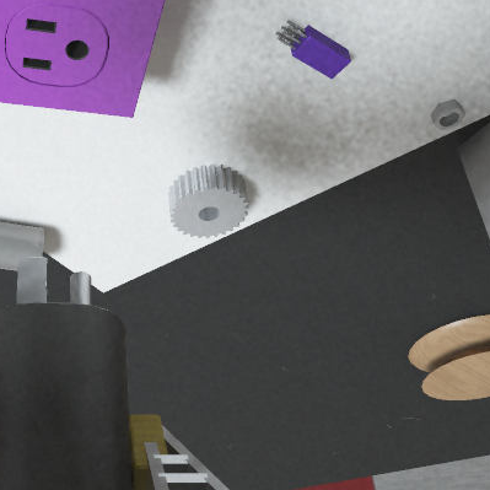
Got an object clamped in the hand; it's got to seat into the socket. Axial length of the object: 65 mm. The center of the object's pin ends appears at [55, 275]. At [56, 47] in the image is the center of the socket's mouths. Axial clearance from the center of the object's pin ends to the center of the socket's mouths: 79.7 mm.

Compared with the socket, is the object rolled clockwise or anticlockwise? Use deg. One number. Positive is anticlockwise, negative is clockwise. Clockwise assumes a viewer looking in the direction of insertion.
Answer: 6

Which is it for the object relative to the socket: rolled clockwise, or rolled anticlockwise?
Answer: Anticlockwise

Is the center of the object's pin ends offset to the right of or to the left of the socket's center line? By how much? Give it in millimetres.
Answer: 0.9 mm right

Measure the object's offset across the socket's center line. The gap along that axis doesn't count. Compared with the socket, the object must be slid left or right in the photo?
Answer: Left

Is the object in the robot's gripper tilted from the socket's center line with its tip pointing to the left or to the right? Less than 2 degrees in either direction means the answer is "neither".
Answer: neither
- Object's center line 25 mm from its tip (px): [53, 370]
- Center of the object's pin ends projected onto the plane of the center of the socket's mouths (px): [60, 48]
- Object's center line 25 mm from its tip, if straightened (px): [53, 370]
